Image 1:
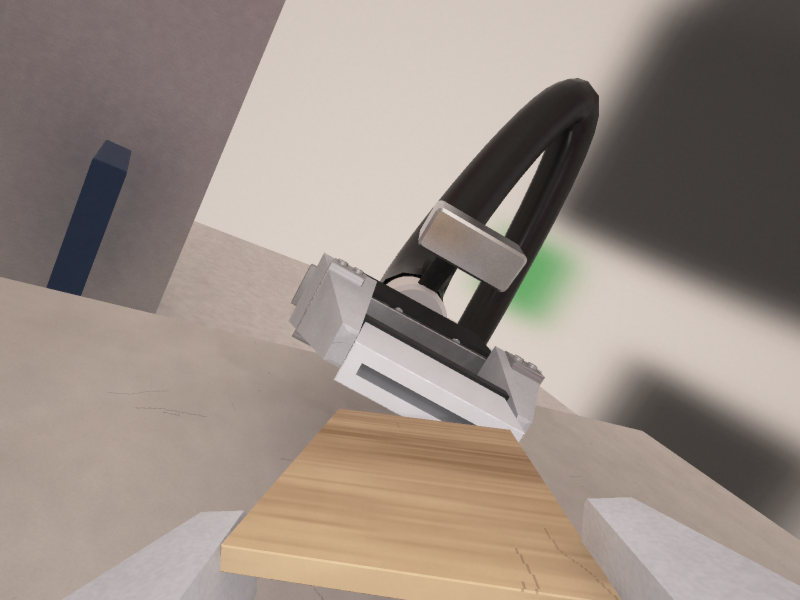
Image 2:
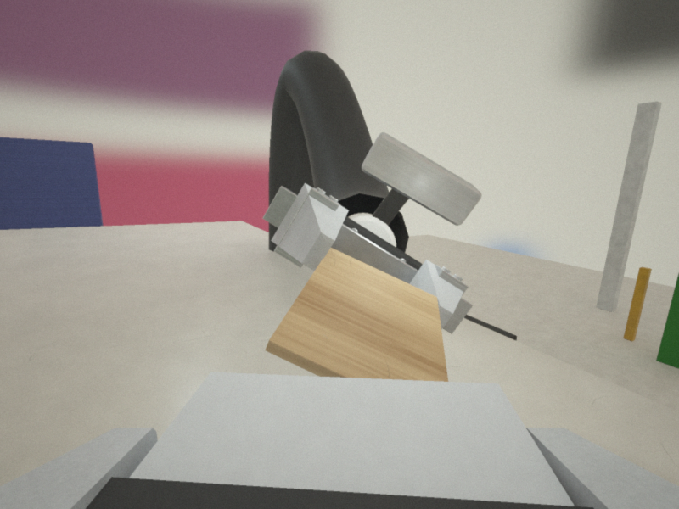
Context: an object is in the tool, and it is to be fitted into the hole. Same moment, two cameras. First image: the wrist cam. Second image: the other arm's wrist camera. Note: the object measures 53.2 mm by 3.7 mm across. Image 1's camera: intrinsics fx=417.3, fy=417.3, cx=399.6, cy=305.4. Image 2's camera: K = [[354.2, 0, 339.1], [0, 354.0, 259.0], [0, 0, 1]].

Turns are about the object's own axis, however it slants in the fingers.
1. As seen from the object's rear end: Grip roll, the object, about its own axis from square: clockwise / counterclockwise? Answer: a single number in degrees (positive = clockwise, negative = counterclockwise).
8
